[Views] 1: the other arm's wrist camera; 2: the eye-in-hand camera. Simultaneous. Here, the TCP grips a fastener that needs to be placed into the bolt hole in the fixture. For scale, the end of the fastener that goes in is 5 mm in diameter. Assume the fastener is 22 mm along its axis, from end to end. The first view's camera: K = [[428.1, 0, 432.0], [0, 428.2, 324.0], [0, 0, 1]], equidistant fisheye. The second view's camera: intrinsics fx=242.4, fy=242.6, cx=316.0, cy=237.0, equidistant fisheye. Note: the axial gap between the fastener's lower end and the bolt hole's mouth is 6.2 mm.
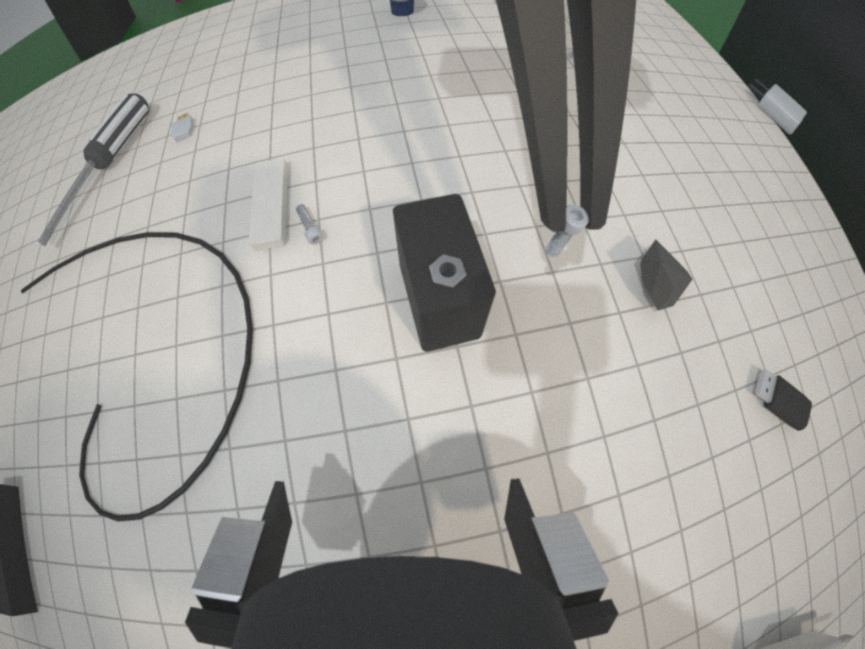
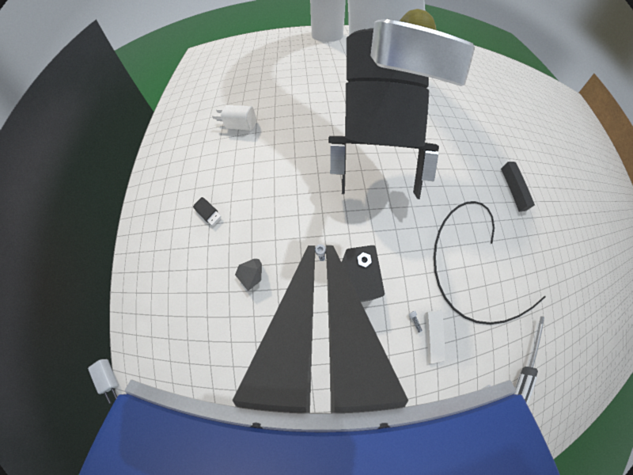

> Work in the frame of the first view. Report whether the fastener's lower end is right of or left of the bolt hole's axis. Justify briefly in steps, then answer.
Tip at (552,250), bolt hole at (447,269)
Gap along the axis ≈ 6.2 mm
Pushed straight in, it lands at (547,260)
Its miss has a component of 93.8 px right
Scale that way ≈ 3.03 px/mm
Offset = 93.8 / 3.03 = 31.0 mm
So: Right

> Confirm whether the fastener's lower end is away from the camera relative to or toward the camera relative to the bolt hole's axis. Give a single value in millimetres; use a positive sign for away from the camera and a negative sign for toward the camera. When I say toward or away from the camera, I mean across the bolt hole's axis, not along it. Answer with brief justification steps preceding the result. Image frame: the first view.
The first view: tip at (552,250), bolt hole at (447,269)
The second view: tip at (322,258), bolt hole at (364,259)
Let g be the gap along the axis, d the offset away from the first view's camera, and s the offset to the right in the first view
s ≈ 30.9 mm
In the first view it looks 9.1 mm out along the axis: 0.48 g + 0.85 d - 0.2 s = 9.1
In the second view it looks -18.8 mm out along the axis: 0.29 g - 0.93 d - 0.23 s = -18.8
Solving: g = 6.2 mm, d = 14.5 mm
So: 14.5
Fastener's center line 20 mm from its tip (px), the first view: (574,218)
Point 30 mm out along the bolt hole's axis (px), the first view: (451,215)
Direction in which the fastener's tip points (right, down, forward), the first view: [-0.08, 0.32, 0.95]
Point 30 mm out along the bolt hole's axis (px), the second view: (371,249)
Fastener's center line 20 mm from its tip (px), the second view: (320,250)
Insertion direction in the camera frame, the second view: [0.02, 0.32, 0.95]
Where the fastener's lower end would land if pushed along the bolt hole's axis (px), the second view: (322,260)
